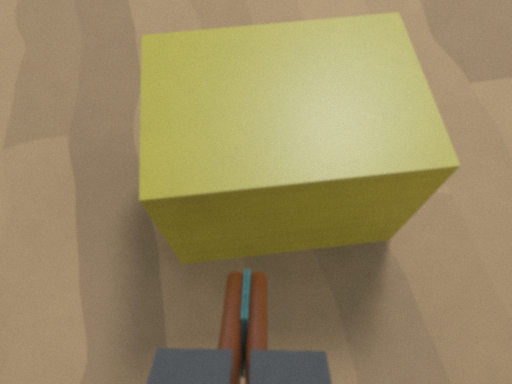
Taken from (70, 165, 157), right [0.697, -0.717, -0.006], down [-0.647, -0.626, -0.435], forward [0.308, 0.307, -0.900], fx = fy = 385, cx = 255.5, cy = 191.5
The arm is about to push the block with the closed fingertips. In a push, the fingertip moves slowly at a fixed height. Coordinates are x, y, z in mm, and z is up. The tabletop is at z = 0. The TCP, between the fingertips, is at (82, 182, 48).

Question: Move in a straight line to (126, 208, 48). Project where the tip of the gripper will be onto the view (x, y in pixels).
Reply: (281, 145)

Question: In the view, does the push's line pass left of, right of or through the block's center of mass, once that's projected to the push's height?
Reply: Through it

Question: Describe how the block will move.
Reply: It slides along with almost no turn.

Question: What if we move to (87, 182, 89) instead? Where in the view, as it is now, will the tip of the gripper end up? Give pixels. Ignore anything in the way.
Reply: (255, 233)

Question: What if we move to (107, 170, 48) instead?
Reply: (335, 261)
